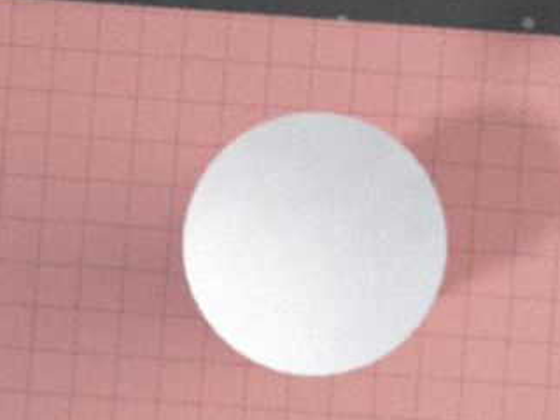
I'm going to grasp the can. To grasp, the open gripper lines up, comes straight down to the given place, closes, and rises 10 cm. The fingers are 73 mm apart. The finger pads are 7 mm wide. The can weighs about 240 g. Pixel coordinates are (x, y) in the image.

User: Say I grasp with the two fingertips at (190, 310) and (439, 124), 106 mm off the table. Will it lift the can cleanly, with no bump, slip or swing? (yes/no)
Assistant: yes
